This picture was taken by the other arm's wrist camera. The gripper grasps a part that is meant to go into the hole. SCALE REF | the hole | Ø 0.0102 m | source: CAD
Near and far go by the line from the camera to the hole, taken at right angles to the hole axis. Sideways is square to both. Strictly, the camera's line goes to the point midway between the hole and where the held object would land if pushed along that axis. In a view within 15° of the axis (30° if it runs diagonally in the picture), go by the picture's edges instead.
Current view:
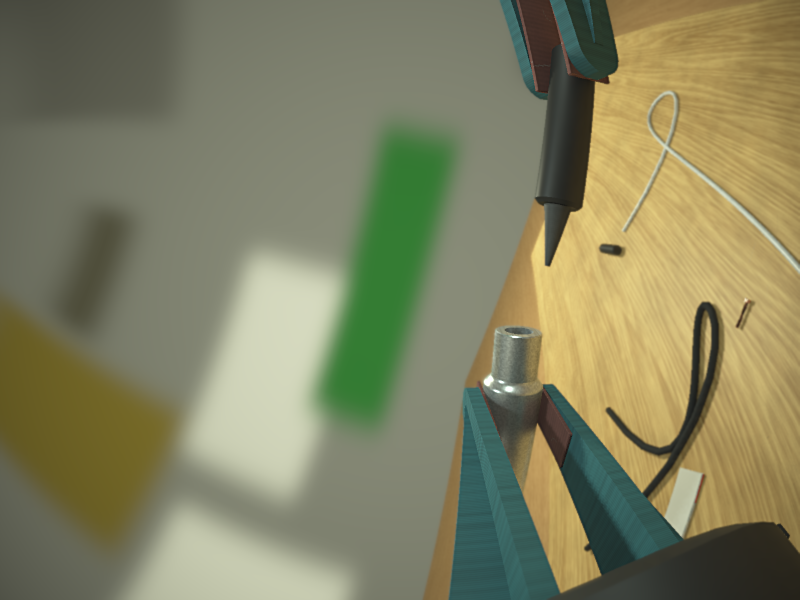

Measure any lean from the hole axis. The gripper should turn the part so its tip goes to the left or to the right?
So the tip goes to the right.
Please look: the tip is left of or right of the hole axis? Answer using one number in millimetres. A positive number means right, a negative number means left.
6.9
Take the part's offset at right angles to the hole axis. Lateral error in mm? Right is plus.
6.9 mm
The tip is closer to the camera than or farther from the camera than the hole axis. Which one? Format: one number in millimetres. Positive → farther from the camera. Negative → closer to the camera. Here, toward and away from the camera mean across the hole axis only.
-33.7
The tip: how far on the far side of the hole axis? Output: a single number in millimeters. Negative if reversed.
-33.7
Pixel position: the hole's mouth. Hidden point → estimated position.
x=518, y=330
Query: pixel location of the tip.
x=547, y=266
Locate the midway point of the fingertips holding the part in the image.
x=572, y=87
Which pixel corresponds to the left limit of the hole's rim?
x=504, y=329
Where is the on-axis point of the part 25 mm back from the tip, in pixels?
x=563, y=170
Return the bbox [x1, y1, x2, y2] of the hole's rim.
[504, 327, 533, 334]
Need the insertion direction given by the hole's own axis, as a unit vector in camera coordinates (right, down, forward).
[-0.02, 0.99, 0.17]
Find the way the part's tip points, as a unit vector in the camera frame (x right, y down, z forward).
[-0.17, 0.97, 0.15]
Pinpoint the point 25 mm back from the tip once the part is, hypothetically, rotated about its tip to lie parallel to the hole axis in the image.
x=549, y=166
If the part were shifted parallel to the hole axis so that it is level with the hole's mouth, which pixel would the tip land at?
x=538, y=362
